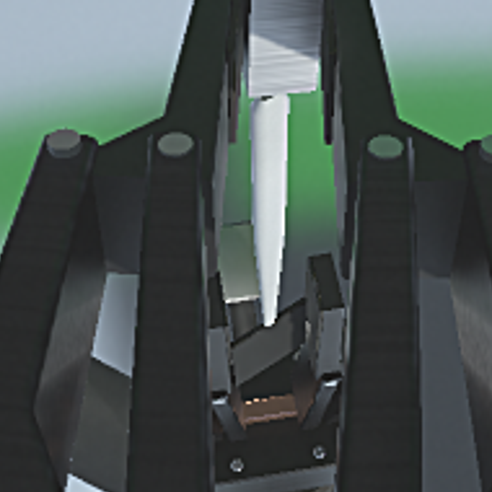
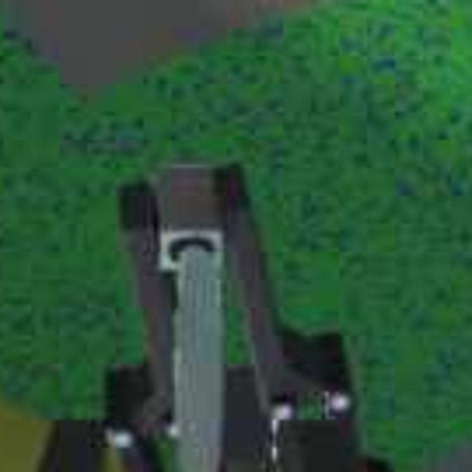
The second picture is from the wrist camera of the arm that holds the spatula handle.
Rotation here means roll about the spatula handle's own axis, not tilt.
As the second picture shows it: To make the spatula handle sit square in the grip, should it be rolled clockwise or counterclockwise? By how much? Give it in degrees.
counterclockwise, 25°

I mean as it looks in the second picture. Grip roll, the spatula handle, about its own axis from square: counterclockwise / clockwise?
clockwise

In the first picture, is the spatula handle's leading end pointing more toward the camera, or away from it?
toward

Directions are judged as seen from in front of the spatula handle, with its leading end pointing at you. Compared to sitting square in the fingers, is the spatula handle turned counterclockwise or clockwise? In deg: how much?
counterclockwise, 25°

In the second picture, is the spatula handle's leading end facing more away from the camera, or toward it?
away

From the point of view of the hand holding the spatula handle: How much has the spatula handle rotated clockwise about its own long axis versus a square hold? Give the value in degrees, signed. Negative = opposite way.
25
